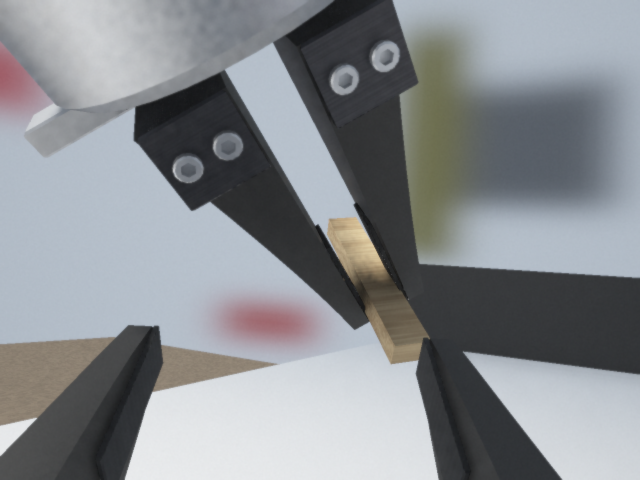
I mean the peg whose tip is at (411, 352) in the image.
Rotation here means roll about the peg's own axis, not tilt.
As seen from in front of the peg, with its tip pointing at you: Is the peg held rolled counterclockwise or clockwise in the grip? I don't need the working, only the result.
Clockwise

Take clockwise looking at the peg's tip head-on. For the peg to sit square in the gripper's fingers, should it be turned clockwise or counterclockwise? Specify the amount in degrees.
Counterclockwise, 30°
